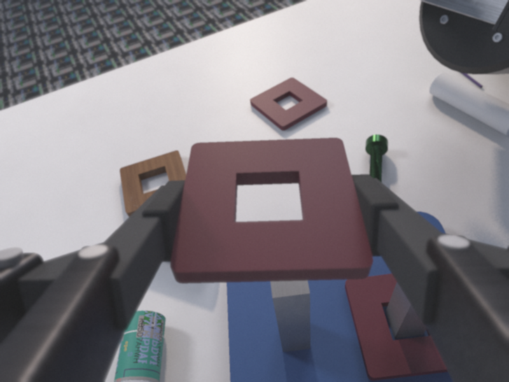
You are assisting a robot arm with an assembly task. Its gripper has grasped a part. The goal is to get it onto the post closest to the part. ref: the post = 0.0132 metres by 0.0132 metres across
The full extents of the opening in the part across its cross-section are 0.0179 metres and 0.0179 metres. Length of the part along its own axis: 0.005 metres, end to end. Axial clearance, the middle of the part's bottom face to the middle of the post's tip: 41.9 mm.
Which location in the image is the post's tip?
x=288, y=278
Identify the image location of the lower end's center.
x=268, y=207
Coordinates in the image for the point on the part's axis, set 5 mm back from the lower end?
x=268, y=195
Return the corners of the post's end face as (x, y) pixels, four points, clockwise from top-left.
x=268, y=264, x=303, y=259, x=309, y=293, x=272, y=298
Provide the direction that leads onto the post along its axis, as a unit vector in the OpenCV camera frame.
[0.12, 0.63, 0.76]
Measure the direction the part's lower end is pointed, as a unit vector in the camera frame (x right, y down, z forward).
[0.05, 0.69, 0.72]
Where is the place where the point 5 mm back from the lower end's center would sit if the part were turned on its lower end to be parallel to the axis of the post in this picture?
x=267, y=196
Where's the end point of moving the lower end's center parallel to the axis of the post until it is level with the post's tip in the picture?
x=278, y=276
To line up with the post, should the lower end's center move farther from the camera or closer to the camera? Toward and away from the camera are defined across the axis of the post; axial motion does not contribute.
Closer
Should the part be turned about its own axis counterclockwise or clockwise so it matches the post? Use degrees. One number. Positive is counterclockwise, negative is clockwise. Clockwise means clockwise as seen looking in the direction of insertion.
+4
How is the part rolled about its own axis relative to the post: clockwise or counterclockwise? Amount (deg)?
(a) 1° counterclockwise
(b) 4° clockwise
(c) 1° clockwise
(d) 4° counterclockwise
b
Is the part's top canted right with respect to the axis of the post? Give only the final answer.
Yes
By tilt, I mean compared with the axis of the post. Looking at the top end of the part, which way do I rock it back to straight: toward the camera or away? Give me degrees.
Toward the camera, 4°
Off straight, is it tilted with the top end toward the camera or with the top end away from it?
Top away
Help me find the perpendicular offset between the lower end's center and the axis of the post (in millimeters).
3.6
